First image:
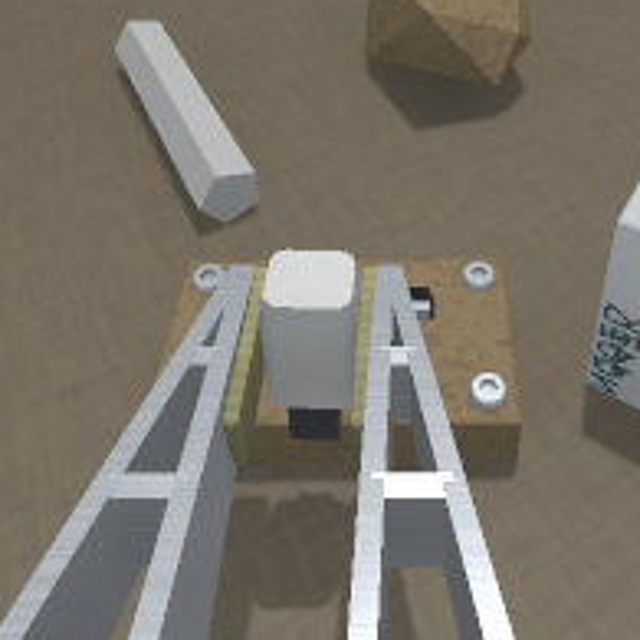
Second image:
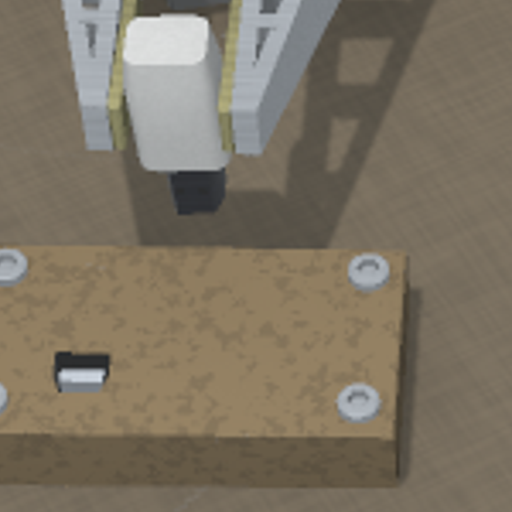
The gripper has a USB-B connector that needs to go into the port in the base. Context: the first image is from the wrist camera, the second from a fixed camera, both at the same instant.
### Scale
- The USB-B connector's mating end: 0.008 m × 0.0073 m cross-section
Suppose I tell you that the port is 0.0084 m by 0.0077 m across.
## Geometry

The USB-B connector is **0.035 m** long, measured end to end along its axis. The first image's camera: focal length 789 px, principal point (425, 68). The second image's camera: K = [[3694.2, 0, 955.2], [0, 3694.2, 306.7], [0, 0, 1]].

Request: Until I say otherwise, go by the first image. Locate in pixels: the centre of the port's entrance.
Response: (414, 303)

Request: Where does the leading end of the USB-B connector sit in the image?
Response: (318, 419)

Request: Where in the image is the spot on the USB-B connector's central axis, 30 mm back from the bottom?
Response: (311, 302)

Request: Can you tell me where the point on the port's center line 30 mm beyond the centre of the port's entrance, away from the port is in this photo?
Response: (412, 194)

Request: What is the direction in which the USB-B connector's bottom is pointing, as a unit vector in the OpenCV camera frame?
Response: [-0.05, 0.81, 0.59]

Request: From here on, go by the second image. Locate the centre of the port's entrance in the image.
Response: (81, 372)

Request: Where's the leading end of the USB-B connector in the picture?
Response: (198, 197)

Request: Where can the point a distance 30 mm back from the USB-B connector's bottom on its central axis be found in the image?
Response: (171, 65)

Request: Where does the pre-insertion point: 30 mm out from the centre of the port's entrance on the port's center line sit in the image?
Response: (57, 245)

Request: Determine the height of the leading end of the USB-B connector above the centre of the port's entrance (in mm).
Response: 7.5 mm

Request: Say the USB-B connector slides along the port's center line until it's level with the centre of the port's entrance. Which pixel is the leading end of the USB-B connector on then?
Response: (203, 228)

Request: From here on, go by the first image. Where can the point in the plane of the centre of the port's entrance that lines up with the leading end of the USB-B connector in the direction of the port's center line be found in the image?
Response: (321, 443)

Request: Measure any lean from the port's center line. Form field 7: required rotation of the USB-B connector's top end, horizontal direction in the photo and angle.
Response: Left, 3°

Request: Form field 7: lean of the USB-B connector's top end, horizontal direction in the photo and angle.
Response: Right, 3°

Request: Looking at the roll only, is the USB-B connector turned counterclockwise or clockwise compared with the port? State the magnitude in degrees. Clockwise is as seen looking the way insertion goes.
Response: Clockwise, 1°

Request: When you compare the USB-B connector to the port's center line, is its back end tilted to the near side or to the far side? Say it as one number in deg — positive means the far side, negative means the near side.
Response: -1

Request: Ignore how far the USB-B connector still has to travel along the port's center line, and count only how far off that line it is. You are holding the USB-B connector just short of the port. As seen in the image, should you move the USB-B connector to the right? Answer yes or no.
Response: Yes

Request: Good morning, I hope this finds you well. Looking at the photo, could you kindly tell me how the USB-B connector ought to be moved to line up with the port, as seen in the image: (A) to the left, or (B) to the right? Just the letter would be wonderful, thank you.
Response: B

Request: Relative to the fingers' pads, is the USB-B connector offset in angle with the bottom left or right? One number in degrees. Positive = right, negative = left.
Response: -3

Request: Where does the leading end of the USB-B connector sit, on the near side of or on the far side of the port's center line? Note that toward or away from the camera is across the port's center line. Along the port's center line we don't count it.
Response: Near side

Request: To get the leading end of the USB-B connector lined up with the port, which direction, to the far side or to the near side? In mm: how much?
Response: Far side, 26.9 mm
